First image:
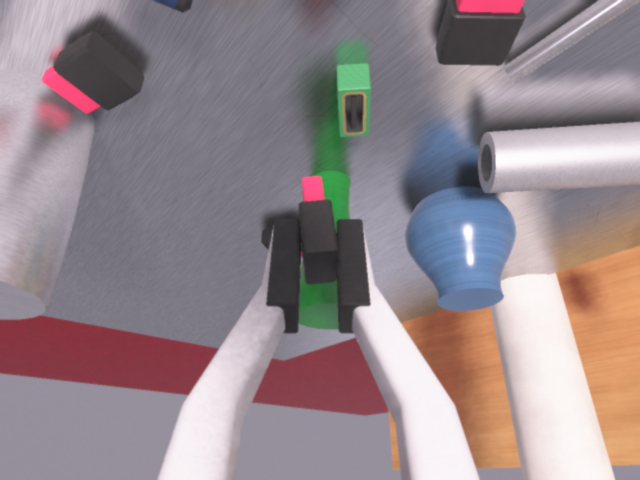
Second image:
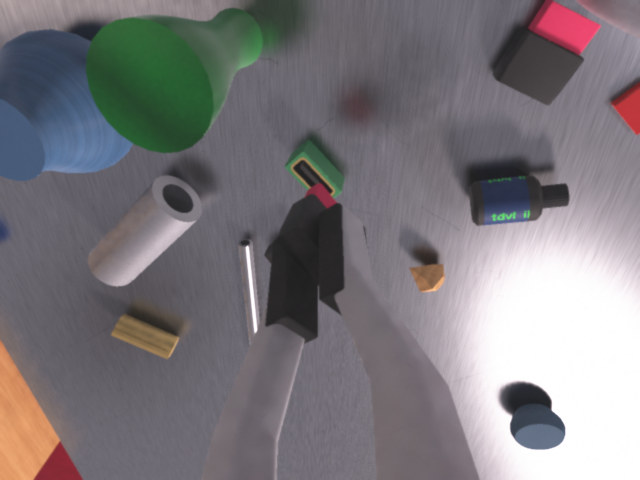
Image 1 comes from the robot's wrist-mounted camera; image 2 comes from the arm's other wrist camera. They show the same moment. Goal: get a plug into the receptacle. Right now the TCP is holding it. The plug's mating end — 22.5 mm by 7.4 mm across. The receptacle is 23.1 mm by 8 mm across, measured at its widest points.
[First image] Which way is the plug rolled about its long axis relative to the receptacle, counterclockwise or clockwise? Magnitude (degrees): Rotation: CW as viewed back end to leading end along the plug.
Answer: clockwise, 4°
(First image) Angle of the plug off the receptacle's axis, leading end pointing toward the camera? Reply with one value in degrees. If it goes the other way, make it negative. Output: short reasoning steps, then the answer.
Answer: If it were straight, the plug would be seen about 55° from end-on
It's seen about 55° from end-on
Its back end leans 55 - 55 = 0°
So: 0
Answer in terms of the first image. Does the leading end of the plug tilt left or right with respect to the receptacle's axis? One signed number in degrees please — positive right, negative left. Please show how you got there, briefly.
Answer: Leading end at (312, 194)
30 mm back along its center line: (320, 261)
If it were straight, that would be at (311, 262)
The difference has a component of 8.8 px right
At about 2.76 px/mm, that's 8.8 / 2.76 = 3.2 mm
Its back end leans asin(3.2 / 30) = 6° that way, so its leading end points left
So: -6
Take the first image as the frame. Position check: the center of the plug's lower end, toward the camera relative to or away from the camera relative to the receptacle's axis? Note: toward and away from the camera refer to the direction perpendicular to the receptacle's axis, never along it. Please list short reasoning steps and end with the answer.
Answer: The first image: leading end at (312, 194), receptacle at (354, 114)
The second image: leading end at (330, 206), receptacle at (313, 179)
Let g be the gap along the axis, d the offset away from the first image's camera, and s the offset to the right in the first image
s ≈ -18.4 mm
In the first image it looks 28.9 mm out along the axis: 0.71 g + 0.7 d + 0.04 s = 28.9
In the second image it looks 7.5 mm out along the axis: 0.48 g - 0.43 d + 0.76 s = 7.5
Solving: g = 43.3 mm, d = -1.6 mm
So: toward
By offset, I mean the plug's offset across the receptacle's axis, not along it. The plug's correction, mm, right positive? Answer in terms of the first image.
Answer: 18.4 mm
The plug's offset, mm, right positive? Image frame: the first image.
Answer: -18.4 mm
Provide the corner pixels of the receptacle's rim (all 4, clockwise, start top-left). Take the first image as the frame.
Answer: (344, 94), (363, 93), (362, 132), (345, 132)
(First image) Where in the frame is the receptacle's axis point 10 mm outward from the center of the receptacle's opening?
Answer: (355, 131)
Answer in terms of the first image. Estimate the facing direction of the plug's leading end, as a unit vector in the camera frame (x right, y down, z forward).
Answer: [-0.11, -0.87, 0.49]
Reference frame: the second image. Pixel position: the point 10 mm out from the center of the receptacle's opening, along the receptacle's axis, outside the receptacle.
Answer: (309, 188)
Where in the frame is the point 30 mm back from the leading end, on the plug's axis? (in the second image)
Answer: (312, 253)
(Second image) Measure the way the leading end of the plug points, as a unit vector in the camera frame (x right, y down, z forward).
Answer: [0.24, -0.62, 0.75]
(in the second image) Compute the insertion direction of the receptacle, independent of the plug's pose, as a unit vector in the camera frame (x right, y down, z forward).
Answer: [0.16, -0.57, 0.81]
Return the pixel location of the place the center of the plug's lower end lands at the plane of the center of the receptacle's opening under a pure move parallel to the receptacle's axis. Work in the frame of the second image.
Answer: (343, 161)
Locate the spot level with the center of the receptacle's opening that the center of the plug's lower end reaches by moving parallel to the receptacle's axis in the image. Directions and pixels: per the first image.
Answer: (312, 113)
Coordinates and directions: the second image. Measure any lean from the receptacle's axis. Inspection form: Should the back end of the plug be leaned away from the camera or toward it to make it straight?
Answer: The back end should be leaned 5° toward the camera.
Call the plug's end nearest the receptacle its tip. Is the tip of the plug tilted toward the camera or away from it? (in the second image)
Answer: toward
